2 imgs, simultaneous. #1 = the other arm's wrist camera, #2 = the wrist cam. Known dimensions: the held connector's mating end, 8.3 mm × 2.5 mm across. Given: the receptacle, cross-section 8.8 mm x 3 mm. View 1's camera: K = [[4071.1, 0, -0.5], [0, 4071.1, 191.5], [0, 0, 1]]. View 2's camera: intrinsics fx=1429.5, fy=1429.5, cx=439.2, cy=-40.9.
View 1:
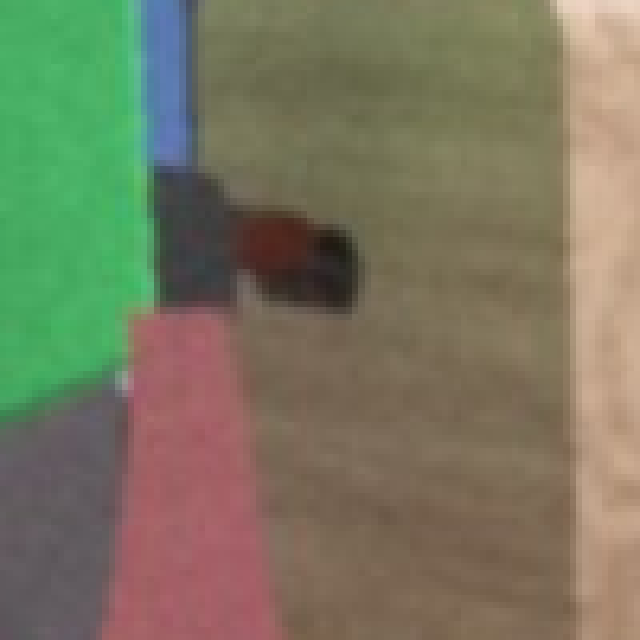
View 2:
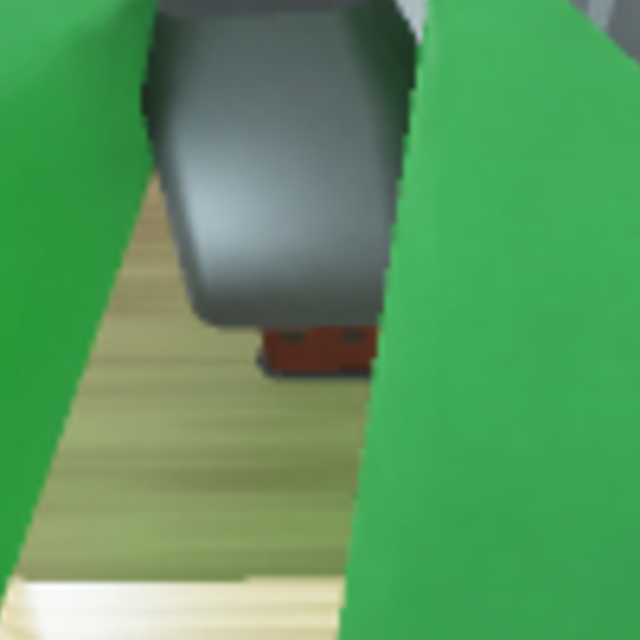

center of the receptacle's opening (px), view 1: [305, 266]
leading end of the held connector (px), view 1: [267, 233]
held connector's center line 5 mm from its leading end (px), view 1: [183, 242]
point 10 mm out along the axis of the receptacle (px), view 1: [126, 283]
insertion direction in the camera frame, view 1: [0.87, -0.07, 0.48]
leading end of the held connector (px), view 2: [331, 356]
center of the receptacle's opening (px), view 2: [332, 355]
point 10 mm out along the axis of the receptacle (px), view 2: [324, 246]
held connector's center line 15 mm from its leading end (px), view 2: [300, 181]
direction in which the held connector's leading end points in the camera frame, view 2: [0.07, 0.83, 0.56]
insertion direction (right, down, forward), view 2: [0.01, 0.82, 0.57]
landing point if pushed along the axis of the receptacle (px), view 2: [332, 377]
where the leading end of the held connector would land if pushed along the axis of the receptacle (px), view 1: [302, 230]
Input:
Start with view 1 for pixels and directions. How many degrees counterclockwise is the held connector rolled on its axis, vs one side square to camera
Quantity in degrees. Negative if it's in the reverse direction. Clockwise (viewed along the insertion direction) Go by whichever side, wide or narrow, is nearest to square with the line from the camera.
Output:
-8.9
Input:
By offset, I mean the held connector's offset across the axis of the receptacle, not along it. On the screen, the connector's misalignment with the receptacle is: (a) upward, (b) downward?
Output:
(a) upward
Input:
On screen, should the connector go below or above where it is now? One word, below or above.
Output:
below
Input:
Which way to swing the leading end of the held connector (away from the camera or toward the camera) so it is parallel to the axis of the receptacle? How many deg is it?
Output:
3.8 degrees toward
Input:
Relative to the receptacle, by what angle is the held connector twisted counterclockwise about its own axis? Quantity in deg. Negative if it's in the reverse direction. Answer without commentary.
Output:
-1.5
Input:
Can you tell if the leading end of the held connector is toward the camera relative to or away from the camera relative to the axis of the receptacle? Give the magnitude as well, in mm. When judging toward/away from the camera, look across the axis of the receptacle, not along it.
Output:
0.1 mm toward
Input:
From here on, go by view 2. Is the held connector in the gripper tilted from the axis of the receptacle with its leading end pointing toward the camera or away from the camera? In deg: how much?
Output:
1.1 degrees toward
